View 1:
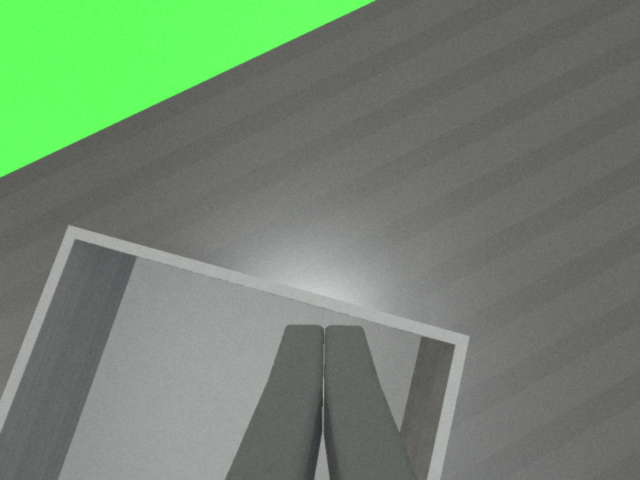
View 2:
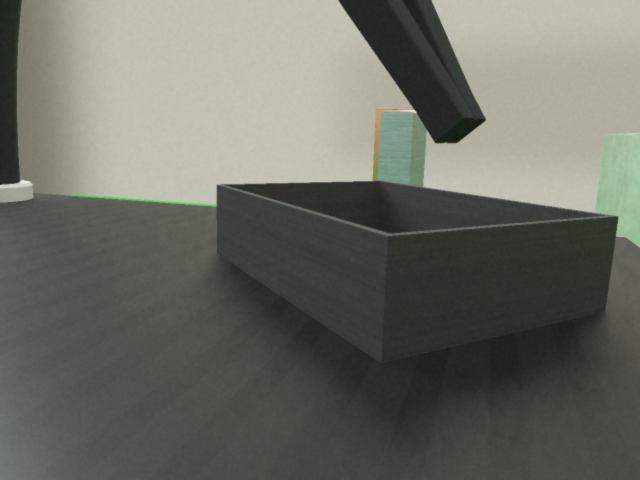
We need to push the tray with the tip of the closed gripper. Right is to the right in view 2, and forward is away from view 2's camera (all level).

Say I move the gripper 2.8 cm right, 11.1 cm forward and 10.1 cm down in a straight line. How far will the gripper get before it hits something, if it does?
About 12.6 cm
